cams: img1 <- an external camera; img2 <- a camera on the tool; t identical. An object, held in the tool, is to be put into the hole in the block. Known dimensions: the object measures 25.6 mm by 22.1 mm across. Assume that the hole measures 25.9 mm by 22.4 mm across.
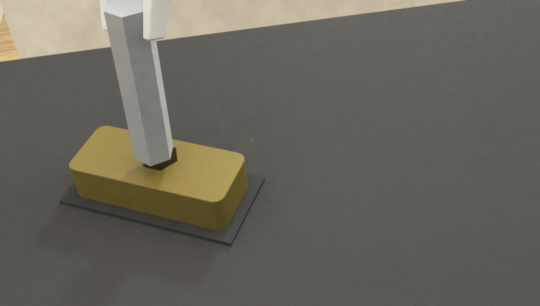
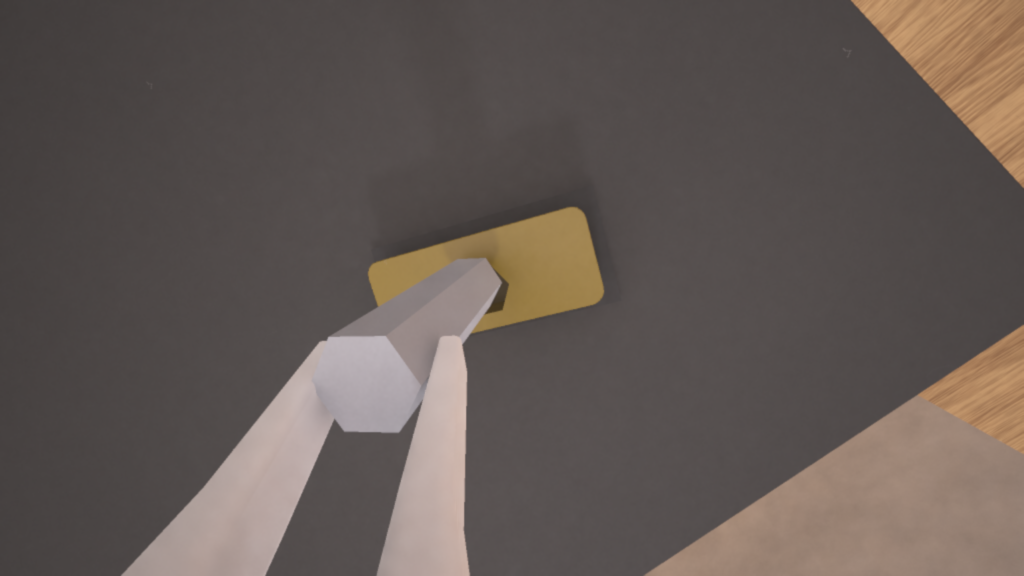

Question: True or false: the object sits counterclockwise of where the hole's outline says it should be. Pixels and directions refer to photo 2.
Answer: False.

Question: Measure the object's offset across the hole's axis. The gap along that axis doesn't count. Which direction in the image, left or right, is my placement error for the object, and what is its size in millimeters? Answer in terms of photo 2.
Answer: Left, 2.2 mm

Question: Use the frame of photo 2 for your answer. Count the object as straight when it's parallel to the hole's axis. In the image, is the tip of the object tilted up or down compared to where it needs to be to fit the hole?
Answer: up

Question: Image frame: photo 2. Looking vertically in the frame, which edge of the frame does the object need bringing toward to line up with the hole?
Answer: The bottom edge

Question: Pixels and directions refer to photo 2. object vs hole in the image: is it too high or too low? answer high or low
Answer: high

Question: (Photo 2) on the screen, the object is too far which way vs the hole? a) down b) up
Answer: b
